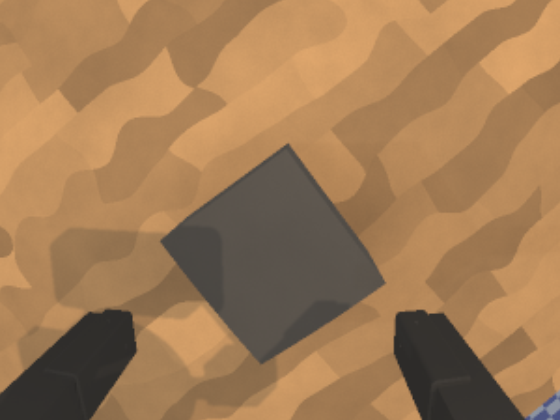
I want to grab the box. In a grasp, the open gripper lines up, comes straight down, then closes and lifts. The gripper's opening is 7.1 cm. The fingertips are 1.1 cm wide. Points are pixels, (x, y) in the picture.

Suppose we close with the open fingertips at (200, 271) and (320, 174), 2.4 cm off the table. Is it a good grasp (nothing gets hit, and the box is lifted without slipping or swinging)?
Yes.
